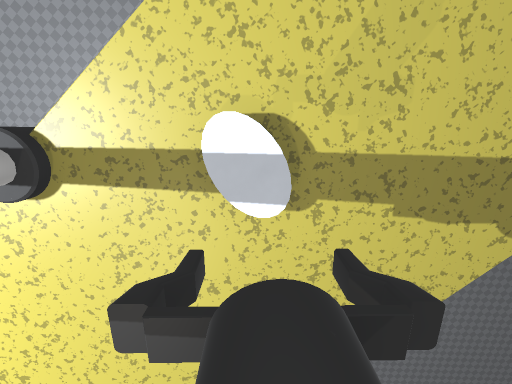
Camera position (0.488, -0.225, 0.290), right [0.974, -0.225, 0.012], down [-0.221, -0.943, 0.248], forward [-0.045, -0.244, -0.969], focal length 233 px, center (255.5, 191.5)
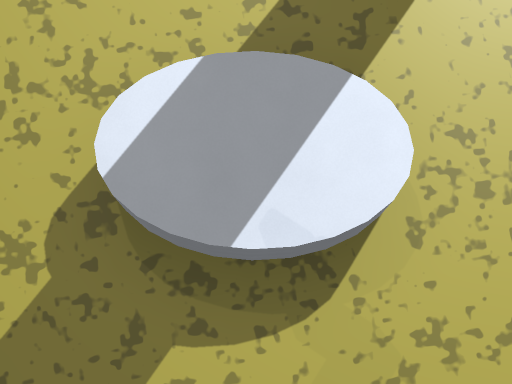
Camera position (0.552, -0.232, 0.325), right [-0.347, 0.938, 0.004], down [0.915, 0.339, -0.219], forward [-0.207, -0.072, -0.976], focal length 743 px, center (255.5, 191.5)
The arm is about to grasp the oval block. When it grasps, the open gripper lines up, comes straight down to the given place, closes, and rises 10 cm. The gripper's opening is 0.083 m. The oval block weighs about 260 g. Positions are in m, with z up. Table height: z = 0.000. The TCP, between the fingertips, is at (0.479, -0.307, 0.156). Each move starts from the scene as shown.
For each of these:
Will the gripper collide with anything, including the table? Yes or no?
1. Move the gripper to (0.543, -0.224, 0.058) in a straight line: No
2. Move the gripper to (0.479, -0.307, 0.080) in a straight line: No
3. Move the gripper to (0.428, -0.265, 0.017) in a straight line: Yes
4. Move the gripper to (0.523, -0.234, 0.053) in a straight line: No
